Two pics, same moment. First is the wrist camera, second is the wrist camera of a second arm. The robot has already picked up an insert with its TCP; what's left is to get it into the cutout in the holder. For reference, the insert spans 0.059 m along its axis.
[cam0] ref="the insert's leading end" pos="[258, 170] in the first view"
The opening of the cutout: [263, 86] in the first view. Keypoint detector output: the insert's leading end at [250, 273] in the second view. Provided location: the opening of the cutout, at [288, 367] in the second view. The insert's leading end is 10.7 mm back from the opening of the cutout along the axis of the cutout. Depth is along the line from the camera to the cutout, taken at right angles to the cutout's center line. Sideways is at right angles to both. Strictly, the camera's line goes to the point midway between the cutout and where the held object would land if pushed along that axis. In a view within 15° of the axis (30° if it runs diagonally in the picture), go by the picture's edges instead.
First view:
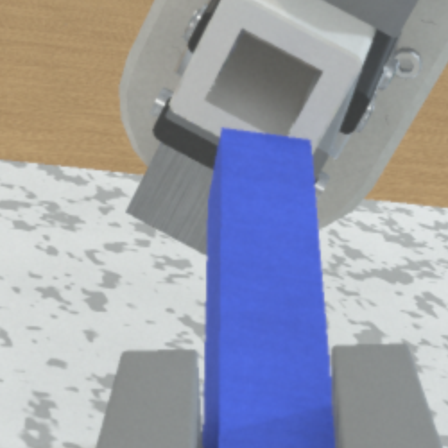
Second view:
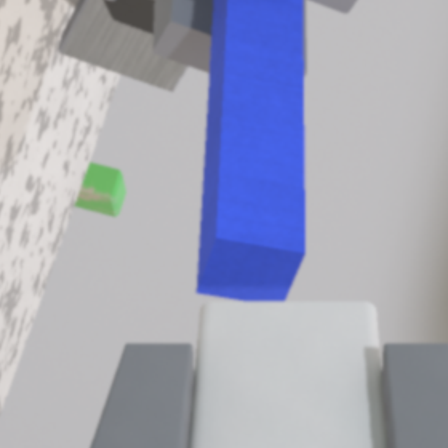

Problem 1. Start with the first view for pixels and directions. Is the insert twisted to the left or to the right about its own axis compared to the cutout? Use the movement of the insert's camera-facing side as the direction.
Left
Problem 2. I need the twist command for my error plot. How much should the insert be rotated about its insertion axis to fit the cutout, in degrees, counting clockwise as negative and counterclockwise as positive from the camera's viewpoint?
-15°
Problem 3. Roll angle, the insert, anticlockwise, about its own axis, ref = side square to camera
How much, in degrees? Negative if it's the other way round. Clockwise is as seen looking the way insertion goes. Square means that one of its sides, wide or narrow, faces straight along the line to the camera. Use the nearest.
-11
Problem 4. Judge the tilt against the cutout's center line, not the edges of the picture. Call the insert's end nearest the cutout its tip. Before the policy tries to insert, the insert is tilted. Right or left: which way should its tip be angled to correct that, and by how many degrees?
Right, 14 degrees
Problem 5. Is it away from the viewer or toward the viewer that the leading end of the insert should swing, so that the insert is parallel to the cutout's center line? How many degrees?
0 degrees
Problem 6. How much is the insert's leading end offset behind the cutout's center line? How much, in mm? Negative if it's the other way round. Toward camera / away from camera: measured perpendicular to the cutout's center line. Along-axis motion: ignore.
4.2
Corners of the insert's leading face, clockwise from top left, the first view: [221, 127], [310, 139], [294, 213], [207, 201]
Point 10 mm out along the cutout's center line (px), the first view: [244, 122]
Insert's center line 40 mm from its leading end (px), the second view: [256, 29]
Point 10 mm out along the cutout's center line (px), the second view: [288, 306]
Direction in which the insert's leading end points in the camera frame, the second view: [0.00, 0.69, -0.72]
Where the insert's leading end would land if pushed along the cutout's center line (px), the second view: [247, 337]
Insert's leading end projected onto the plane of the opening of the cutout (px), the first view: [278, 129]
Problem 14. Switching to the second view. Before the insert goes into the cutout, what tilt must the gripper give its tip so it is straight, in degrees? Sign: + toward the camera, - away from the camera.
+14°
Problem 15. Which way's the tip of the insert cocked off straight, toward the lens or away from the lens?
Away
